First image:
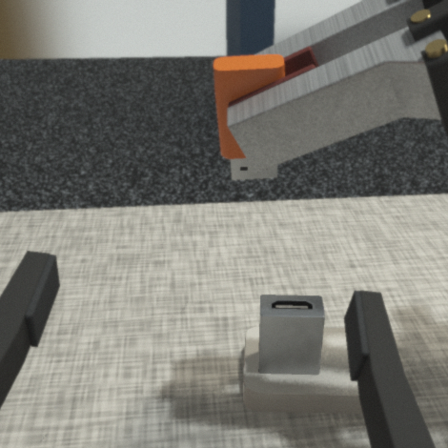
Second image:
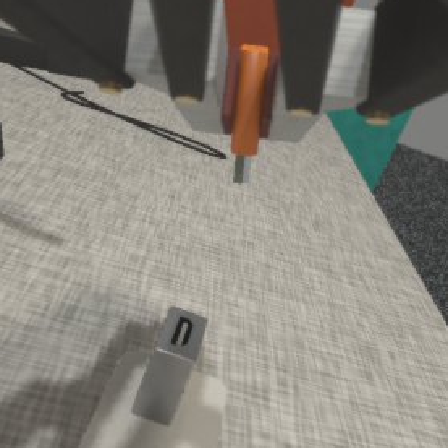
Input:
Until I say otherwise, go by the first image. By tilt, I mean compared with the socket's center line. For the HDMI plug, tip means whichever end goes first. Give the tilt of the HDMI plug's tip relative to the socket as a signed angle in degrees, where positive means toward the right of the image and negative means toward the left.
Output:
+3°
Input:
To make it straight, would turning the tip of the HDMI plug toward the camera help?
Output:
Yes
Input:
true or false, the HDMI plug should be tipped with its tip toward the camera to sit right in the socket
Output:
true
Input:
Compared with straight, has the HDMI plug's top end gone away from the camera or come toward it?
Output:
Toward
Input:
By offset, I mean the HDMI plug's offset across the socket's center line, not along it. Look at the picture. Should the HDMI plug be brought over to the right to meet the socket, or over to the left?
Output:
right
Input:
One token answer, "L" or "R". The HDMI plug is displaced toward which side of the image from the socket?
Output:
L
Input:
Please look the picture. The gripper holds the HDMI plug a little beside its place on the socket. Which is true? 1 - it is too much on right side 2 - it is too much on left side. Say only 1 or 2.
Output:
2
